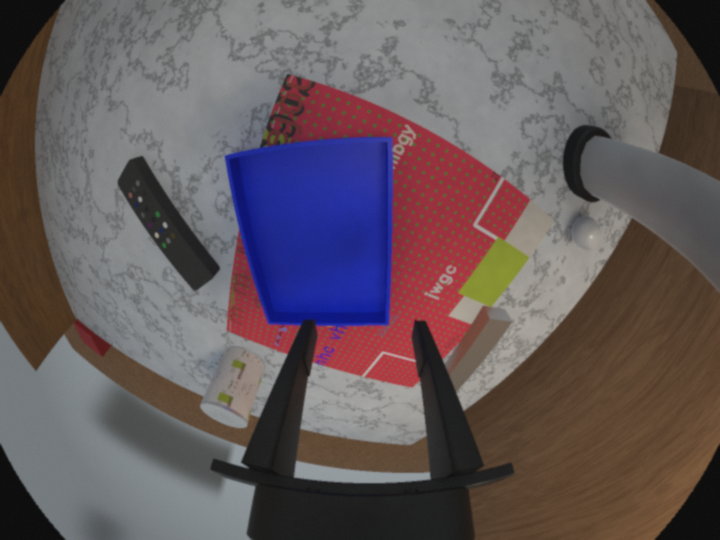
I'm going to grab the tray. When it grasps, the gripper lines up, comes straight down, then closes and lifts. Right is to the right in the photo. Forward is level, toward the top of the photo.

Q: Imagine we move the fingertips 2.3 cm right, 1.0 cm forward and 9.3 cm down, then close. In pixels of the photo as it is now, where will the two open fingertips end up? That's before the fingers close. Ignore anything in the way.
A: [357, 247] and [423, 248]

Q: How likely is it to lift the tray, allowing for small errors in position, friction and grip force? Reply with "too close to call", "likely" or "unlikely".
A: unlikely

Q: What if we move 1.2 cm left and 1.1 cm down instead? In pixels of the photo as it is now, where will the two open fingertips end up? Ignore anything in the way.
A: [302, 315] and [393, 317]
